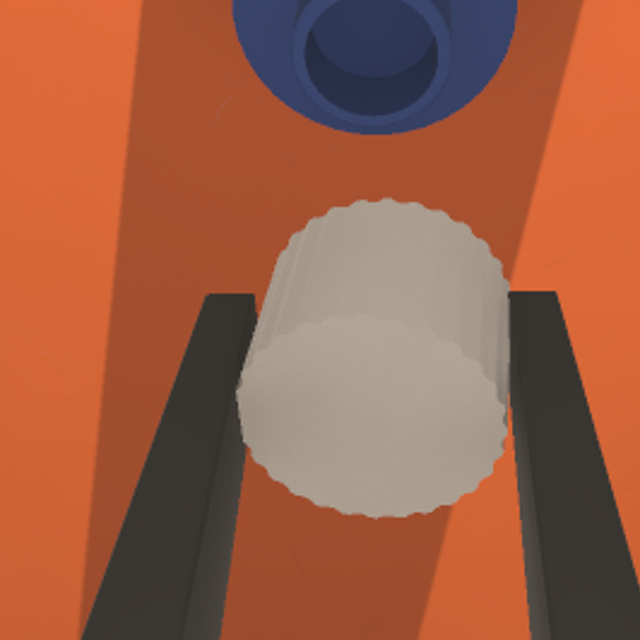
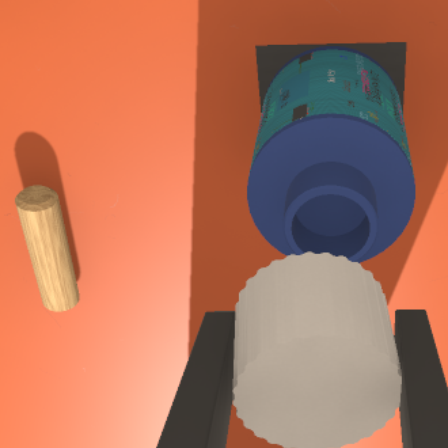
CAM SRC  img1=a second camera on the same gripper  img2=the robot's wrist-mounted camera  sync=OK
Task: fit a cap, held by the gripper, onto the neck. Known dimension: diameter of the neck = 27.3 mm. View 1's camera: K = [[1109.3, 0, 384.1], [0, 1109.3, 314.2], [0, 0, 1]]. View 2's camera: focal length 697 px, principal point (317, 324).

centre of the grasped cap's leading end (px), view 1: (390, 301)
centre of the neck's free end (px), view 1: (371, 57)
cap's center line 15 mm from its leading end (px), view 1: (378, 372)
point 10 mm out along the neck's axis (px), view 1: (369, 86)
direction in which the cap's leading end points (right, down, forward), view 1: [0.11, -0.61, 0.79]
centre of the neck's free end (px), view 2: (330, 229)
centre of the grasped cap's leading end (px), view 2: (311, 313)
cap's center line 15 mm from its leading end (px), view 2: (315, 361)
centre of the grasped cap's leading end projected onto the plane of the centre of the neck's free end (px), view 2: (316, 196)
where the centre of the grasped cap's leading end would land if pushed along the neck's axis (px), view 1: (395, 112)
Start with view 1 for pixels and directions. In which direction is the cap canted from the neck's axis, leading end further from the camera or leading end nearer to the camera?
further
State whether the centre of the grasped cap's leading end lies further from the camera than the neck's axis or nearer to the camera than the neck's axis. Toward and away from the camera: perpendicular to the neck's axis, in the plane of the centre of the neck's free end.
further
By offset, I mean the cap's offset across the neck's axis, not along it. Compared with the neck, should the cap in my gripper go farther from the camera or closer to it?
It should go closer to the camera.
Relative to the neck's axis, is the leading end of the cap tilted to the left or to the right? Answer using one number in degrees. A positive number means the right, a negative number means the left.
+5
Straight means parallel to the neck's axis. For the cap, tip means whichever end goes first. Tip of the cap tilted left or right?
Right
